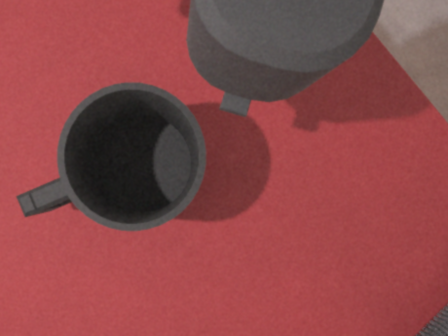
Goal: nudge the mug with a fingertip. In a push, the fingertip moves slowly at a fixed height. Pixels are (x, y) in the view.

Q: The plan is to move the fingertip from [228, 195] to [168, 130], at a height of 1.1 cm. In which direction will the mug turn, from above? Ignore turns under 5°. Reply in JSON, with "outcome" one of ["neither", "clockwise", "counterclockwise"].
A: {"outcome": "counterclockwise"}
